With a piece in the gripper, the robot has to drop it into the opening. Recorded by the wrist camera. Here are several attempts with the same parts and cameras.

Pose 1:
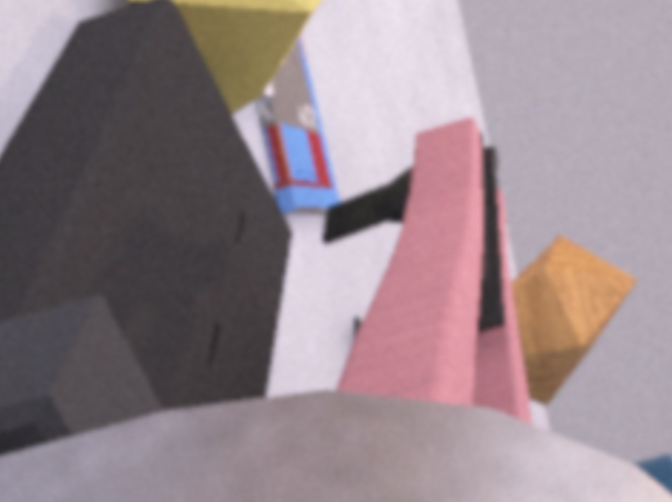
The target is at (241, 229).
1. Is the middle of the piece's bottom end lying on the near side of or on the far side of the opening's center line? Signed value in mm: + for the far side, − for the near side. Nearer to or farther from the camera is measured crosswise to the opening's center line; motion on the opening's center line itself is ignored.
-1.8
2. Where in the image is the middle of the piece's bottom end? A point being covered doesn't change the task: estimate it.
(325, 226)
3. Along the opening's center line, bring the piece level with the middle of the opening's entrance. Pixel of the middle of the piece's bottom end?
(242, 250)

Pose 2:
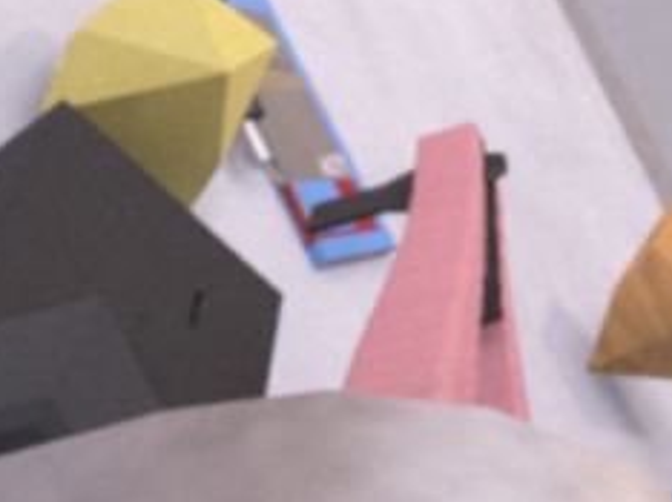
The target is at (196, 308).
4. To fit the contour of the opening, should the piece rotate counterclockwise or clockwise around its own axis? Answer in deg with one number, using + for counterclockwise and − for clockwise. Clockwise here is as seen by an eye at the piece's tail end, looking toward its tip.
5
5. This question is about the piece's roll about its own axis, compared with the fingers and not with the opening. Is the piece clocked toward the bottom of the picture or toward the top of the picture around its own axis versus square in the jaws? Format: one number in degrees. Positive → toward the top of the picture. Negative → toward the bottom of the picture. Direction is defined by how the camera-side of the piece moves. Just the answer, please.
0
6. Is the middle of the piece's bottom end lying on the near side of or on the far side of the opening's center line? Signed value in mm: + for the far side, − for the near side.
-0.1
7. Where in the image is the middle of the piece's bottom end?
(310, 220)
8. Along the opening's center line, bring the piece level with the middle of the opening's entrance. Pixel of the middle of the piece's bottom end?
(191, 300)

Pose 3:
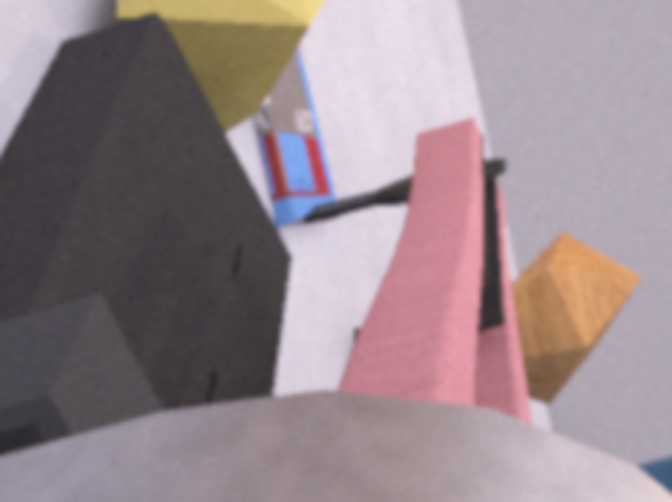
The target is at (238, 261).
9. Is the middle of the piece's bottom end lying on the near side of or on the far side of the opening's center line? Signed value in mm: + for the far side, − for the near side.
1.8
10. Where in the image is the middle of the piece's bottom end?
(309, 214)
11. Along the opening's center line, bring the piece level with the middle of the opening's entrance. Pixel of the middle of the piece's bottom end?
(236, 236)

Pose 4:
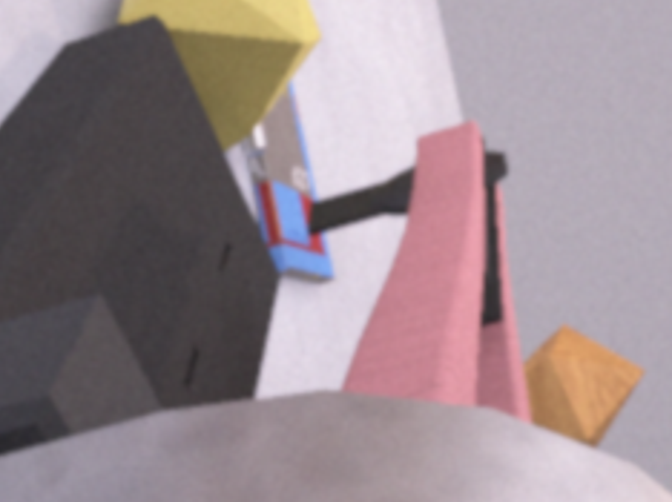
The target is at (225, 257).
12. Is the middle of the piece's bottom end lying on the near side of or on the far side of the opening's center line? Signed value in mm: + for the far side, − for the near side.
-1.4
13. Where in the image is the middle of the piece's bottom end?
(309, 219)
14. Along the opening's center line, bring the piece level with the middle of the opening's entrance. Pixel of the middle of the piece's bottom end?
(219, 247)

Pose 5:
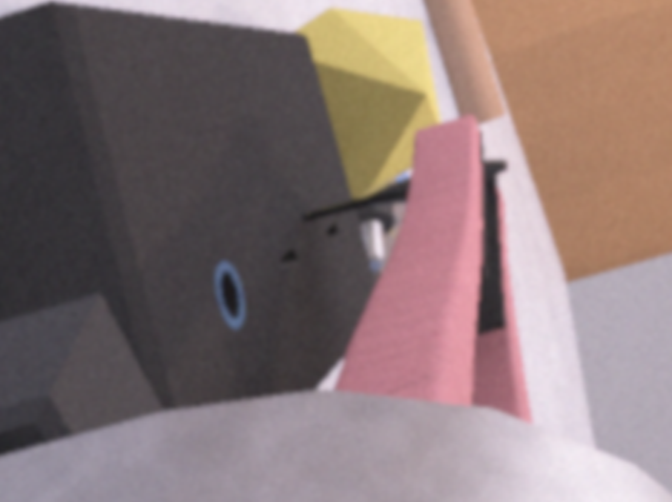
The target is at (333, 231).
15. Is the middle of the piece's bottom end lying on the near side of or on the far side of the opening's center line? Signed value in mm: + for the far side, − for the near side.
-12.1
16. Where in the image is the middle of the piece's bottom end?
(309, 215)
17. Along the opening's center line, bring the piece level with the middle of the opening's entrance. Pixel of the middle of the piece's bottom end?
(307, 216)
